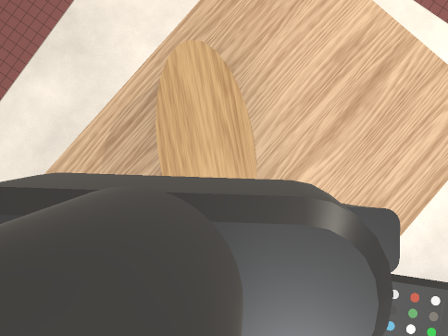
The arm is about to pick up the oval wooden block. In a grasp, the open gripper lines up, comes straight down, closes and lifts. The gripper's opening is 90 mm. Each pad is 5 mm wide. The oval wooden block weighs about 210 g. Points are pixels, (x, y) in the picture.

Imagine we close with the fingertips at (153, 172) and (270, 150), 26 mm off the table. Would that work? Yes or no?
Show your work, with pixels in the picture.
Way in: clear.
The fingers overlap it by 15 mm from their tips.
Width at the pads: 67 mm
Once gripped, the pads press on it head-on.
Weight: about 210 g
Center of mass: (209, 146), 11 mm horizontally from the middle of where it's gripped
The pads can hold that.
Answer: Yes
